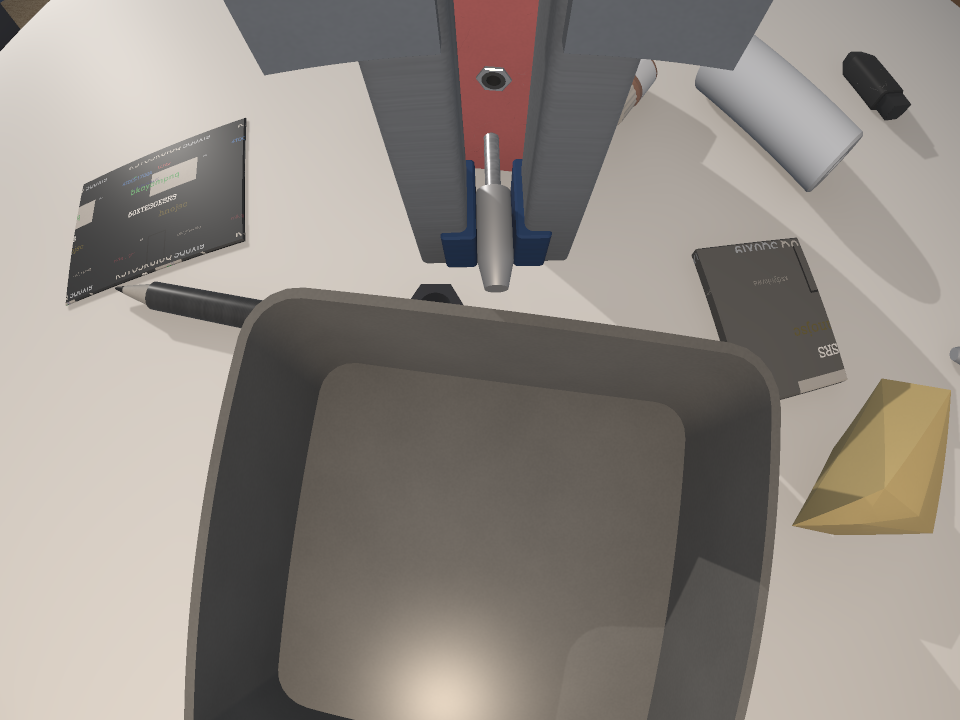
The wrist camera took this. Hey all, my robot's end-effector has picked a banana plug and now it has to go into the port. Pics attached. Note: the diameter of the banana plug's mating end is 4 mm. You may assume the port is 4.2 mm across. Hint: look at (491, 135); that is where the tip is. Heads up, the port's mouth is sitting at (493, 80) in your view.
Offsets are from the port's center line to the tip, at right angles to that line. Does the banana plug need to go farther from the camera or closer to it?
Closer to the camera, by 1.7 mm.
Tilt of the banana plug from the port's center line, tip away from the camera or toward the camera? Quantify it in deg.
Toward, 4 degrees
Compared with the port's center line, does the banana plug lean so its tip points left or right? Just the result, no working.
Left
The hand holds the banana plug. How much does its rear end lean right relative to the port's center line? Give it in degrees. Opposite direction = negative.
8
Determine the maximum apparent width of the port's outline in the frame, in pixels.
15 px
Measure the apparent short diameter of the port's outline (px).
10 px
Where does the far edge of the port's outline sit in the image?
(492, 85)
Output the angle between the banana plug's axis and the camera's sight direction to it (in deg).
54 degrees
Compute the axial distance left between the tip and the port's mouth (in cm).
2.02 cm
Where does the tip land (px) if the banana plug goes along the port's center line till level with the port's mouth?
(498, 85)
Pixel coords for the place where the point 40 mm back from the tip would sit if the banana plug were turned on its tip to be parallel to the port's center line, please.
(472, 266)
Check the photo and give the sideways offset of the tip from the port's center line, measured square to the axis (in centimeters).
0.23 cm
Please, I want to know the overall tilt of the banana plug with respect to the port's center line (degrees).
9 degrees
